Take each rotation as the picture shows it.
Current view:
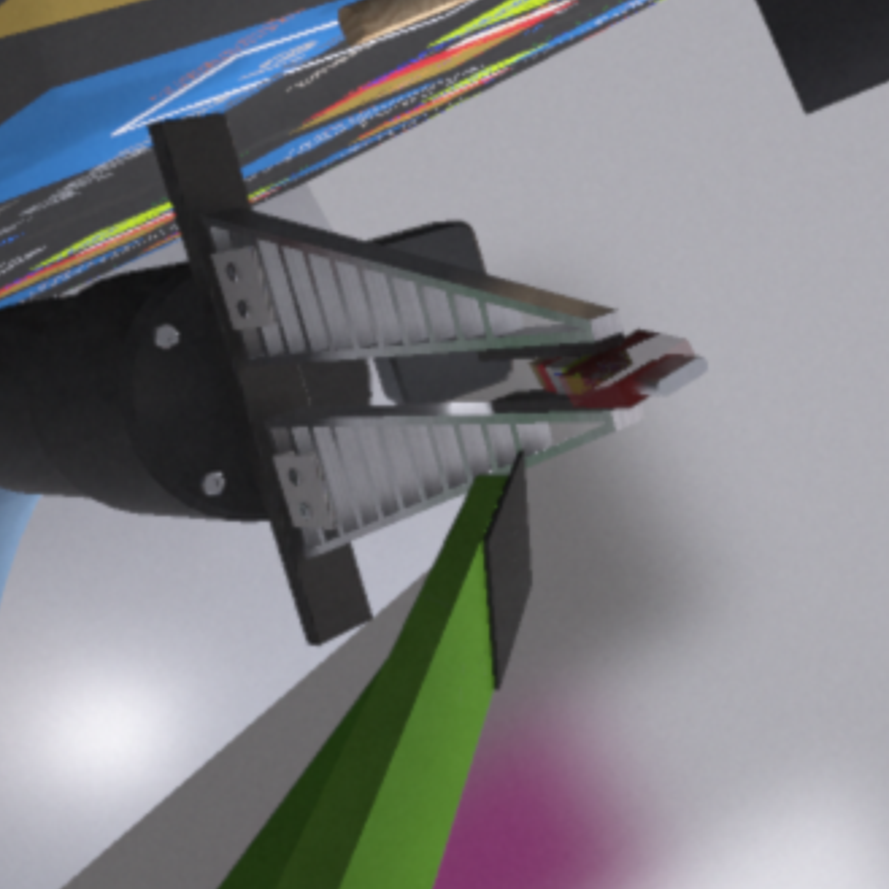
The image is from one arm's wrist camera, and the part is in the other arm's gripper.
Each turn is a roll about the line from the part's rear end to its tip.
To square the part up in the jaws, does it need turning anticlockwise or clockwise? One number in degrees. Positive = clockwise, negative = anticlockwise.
+14
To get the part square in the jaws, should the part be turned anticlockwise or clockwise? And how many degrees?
Clockwise, 14°
